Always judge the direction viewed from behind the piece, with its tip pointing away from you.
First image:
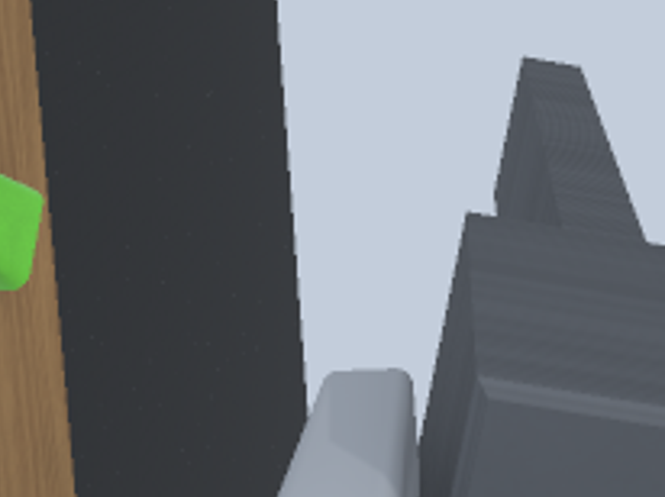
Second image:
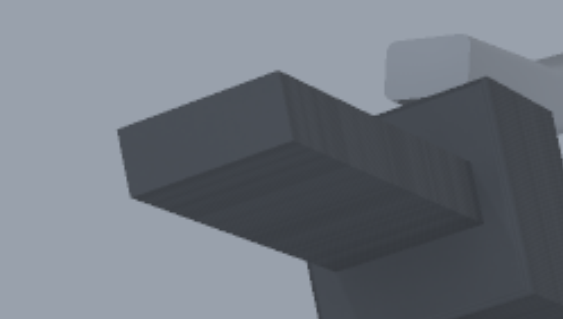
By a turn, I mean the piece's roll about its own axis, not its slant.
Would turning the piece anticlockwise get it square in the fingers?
Yes
